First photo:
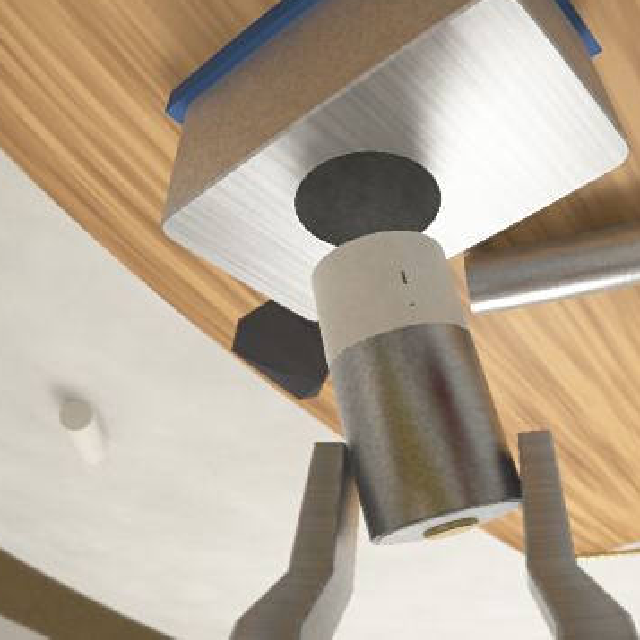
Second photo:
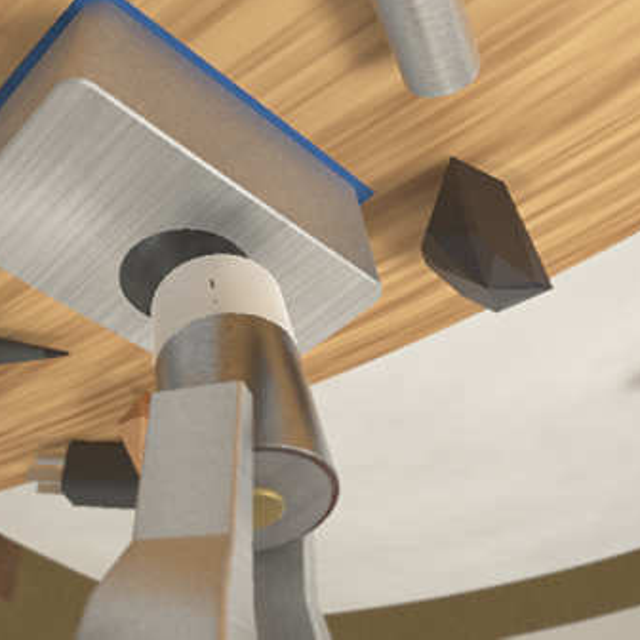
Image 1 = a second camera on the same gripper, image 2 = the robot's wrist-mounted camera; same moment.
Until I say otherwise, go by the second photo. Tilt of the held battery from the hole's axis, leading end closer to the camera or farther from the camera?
Farther
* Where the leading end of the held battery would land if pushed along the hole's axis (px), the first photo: (375, 226)
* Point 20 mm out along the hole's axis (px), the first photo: (373, 289)
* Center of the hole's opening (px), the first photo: (368, 204)
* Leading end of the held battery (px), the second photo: (217, 308)
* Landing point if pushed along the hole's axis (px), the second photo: (215, 271)
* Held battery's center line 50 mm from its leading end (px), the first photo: (450, 525)

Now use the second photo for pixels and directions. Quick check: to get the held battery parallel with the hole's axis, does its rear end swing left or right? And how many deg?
Left, 4.3°
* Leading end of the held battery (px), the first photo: (377, 268)

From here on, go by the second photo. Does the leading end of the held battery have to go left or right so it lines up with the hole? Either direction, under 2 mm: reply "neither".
Left

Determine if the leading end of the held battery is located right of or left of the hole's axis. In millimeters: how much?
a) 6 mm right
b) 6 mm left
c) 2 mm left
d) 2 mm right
a
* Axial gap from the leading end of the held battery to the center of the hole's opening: 11 mm

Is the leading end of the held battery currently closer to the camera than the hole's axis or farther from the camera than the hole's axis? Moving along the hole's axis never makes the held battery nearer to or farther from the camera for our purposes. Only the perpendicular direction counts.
Closer

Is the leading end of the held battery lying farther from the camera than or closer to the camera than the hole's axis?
Closer
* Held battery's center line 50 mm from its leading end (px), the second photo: (252, 505)
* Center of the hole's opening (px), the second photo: (186, 280)
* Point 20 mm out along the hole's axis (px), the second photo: (185, 352)

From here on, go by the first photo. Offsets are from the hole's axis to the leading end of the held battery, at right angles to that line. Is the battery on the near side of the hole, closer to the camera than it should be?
No

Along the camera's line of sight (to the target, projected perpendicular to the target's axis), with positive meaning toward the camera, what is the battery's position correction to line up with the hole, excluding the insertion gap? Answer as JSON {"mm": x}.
{"mm": 7}

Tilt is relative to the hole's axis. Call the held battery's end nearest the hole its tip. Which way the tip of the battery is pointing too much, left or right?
It points too much to the left.

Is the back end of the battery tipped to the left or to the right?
right
